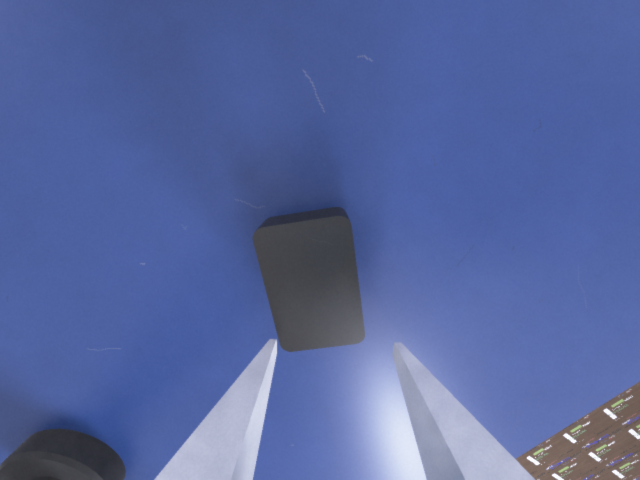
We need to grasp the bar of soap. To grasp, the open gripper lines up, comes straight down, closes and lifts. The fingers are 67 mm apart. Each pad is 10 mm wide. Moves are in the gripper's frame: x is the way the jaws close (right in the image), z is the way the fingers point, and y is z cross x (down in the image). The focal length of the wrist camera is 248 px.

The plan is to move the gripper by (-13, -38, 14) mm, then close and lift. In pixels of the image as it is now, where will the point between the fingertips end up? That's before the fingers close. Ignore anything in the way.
(313, 275)

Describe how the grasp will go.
It's held firmly, and lifts cleanly.

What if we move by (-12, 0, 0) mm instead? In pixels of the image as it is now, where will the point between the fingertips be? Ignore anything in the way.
(313, 346)
